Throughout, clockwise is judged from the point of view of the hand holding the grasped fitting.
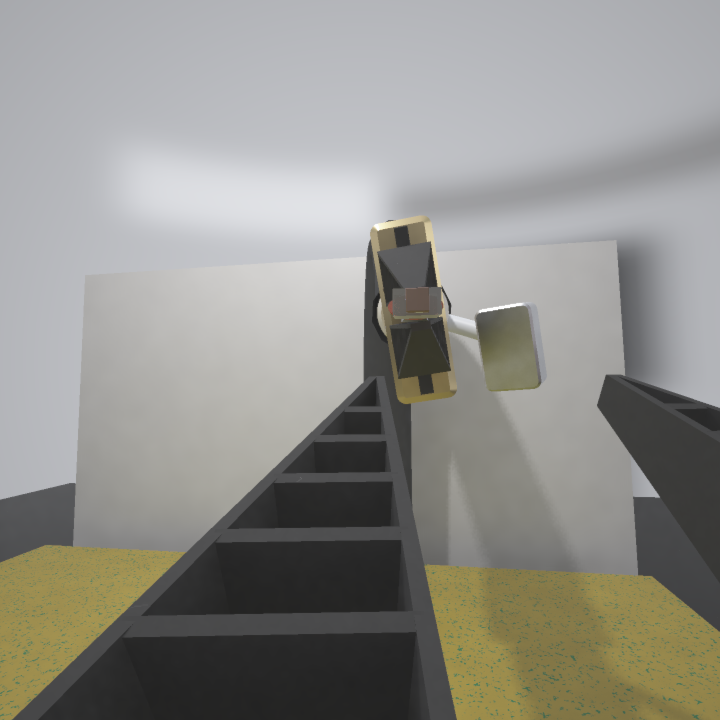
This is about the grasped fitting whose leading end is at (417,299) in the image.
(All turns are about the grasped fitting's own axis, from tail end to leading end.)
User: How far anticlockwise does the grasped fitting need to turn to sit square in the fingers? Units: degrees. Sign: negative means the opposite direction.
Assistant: -8
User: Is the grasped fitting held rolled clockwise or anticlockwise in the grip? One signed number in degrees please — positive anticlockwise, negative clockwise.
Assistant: 8
